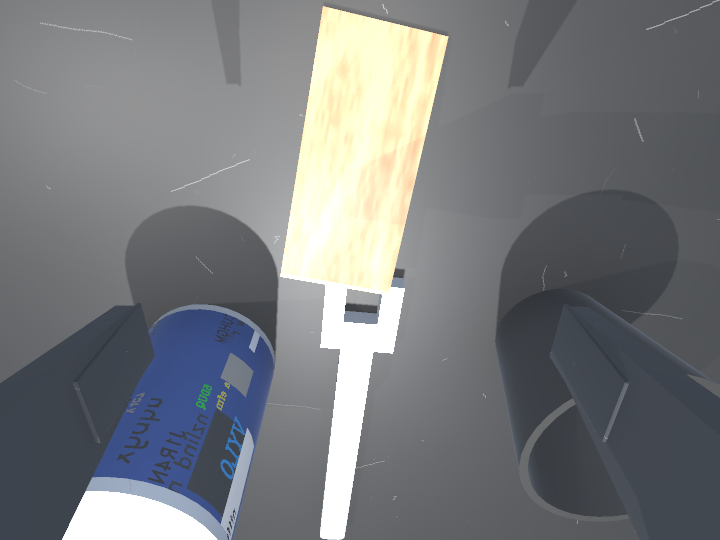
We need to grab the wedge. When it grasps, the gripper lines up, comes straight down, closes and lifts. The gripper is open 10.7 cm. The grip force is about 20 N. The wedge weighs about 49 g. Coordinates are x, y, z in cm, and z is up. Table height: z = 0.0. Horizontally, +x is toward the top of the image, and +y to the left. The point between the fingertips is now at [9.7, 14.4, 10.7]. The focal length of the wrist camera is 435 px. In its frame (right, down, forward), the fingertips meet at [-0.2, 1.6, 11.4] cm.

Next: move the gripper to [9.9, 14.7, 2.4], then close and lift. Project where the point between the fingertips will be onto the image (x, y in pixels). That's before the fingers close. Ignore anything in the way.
[347, 209]

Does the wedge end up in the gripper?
No

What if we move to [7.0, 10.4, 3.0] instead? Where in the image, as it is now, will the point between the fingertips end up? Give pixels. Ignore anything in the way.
[442, 277]

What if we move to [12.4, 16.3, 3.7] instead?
[301, 159]

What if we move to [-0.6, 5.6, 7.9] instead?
[559, 484]

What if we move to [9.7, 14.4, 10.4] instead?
[353, 323]
